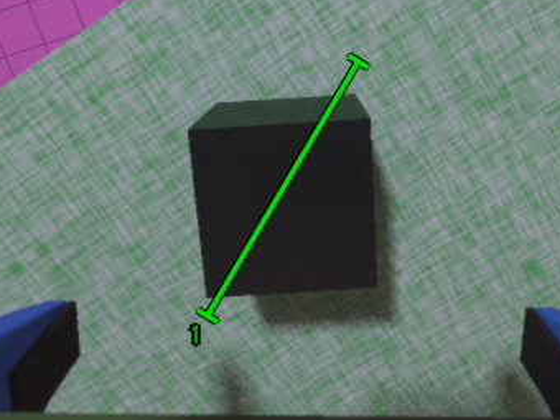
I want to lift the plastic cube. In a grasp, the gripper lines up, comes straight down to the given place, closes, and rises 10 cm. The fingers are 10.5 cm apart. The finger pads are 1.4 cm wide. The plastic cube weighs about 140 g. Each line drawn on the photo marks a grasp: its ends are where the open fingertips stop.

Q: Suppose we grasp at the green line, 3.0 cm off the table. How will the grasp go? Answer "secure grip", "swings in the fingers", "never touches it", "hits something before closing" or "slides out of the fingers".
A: secure grip
